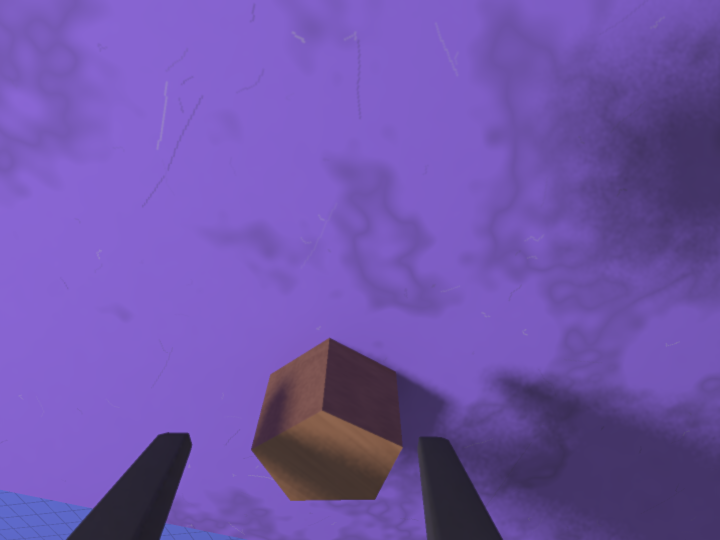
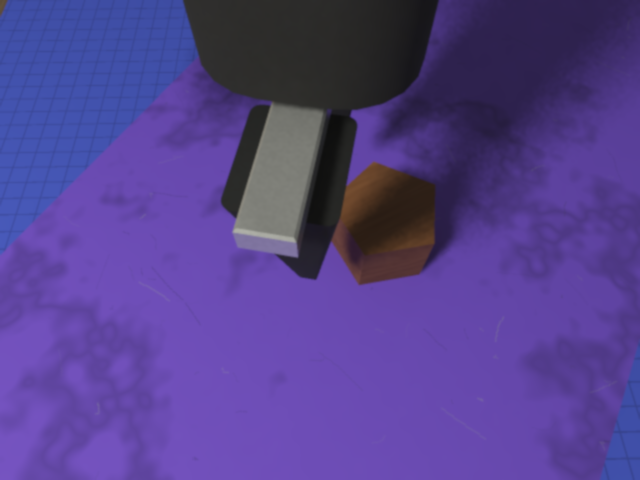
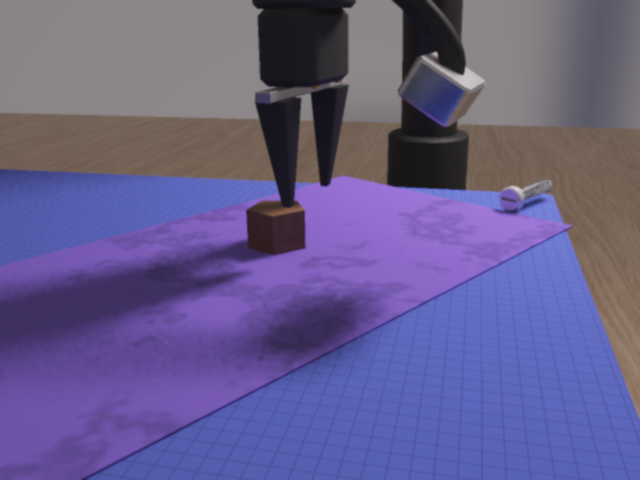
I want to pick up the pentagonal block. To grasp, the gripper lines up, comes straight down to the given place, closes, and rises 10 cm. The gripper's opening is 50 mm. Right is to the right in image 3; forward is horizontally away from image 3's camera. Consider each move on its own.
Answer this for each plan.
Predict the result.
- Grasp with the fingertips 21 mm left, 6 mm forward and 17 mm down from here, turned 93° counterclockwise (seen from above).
It's held firmly, and lifts cleanly.
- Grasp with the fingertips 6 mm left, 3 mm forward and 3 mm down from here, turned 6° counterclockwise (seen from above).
The fingers miss it, and close on air.
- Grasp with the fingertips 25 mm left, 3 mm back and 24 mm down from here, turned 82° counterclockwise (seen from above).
It's held firmly, and lifts cleanly.
